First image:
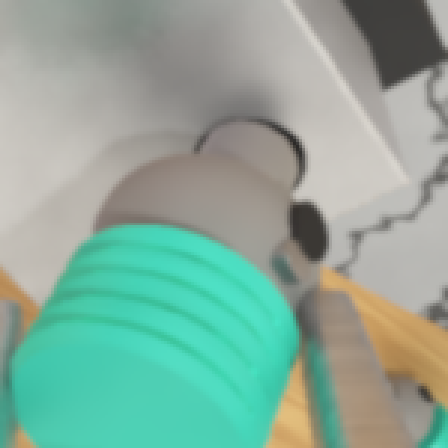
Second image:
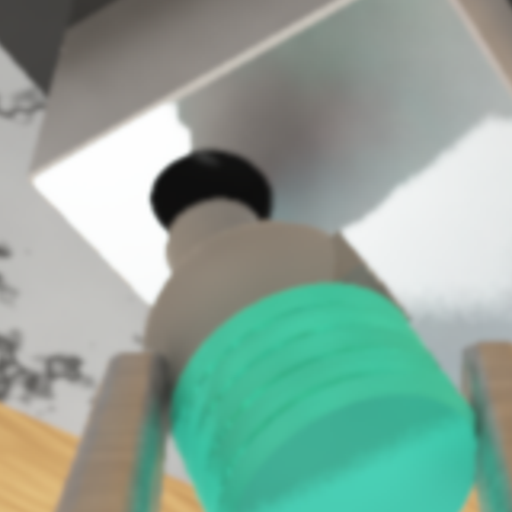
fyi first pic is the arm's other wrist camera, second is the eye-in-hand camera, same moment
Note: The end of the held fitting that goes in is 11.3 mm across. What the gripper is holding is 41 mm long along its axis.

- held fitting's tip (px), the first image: (251, 157)
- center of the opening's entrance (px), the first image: (248, 166)
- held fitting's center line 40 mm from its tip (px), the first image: (130, 421)
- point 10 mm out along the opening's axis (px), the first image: (254, 219)
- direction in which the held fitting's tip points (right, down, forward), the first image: [0.33, -0.61, 0.72]
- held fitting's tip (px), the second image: (210, 242)
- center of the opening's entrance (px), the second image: (211, 201)
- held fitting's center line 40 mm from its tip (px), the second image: (353, 490)
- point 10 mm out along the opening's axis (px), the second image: (206, 258)
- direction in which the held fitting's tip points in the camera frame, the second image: [-0.37, -0.51, 0.78]
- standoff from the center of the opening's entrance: 0.3 cm
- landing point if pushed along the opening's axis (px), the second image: (212, 225)
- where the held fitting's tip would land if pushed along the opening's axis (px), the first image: (249, 142)
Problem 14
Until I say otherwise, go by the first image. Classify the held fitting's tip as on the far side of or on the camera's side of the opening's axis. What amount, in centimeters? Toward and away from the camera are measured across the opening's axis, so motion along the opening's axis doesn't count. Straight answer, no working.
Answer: camera's side, 0.3 cm
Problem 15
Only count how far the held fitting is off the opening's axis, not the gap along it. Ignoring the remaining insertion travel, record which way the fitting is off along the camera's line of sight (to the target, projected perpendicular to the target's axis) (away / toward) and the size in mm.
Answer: Toward, 3 mm
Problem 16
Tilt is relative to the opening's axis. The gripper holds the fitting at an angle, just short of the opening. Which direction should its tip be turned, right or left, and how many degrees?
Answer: Left, 21 degrees
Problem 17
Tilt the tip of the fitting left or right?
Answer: Left
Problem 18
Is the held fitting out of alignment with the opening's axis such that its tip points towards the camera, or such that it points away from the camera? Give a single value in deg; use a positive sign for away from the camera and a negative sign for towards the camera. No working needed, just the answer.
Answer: 0
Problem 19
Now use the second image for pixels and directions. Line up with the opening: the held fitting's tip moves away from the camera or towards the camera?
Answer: towards
